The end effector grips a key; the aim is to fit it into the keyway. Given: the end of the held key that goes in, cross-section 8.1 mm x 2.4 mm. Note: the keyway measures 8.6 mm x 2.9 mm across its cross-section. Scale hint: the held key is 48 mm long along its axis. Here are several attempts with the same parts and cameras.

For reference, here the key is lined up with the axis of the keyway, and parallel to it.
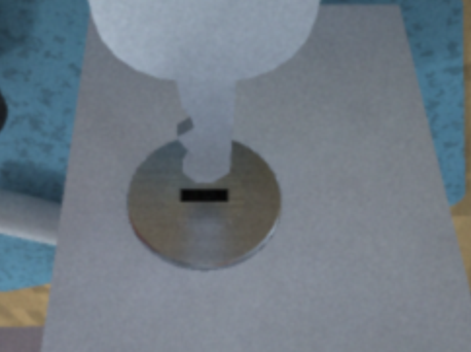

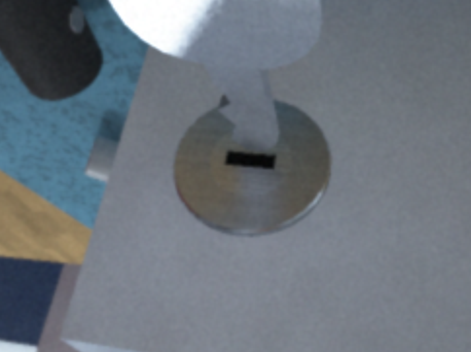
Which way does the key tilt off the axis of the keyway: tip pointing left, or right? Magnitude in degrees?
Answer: 5° right
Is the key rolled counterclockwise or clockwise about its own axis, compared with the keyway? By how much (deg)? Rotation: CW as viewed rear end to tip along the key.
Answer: 6° clockwise
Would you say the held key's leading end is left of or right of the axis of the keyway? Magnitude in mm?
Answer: 1.2 mm right
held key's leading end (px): [255, 144]
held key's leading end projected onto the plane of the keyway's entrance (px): [256, 152]
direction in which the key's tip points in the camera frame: [0.22, 0.33, 0.92]
